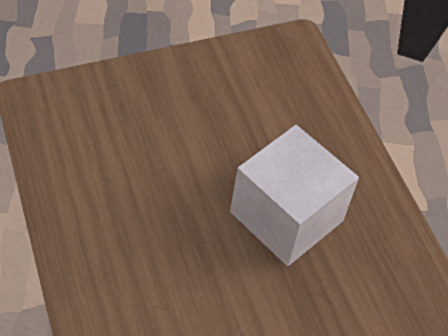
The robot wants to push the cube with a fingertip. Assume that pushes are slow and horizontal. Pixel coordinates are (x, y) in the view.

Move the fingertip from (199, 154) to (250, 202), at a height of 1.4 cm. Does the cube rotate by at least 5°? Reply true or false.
true
